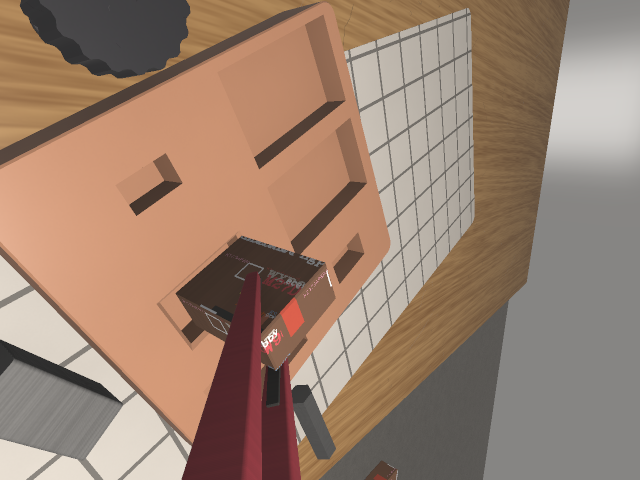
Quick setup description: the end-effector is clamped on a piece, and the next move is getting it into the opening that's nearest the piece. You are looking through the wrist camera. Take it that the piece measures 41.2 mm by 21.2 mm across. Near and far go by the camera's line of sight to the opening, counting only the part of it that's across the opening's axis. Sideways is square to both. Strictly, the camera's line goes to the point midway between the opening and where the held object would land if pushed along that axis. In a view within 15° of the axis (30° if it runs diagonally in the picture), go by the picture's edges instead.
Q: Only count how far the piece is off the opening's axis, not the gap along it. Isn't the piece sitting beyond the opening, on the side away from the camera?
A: No
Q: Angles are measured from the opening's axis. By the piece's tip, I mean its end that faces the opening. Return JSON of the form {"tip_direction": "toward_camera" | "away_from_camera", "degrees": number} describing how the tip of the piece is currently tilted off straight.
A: {"tip_direction": "toward_camera", "degrees": 3}
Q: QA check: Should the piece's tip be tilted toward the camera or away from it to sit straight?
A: The tip should be tilted 3° away from the camera.
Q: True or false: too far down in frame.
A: False
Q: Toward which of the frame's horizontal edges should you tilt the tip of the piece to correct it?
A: Toward the bottom edge
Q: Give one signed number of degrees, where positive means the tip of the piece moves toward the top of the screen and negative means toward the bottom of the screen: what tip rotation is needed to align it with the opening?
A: -2
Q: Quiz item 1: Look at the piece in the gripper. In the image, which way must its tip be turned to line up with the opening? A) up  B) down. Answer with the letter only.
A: B
